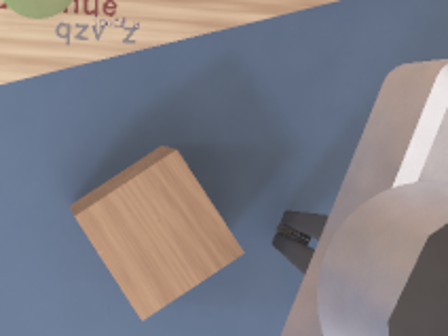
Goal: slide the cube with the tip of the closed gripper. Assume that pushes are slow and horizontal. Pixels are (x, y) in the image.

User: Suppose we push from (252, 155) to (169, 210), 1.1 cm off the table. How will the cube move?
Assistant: It slides along with almost no turn.

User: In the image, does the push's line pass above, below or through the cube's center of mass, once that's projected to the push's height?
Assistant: Through it

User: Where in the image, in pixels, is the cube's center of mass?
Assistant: (152, 228)
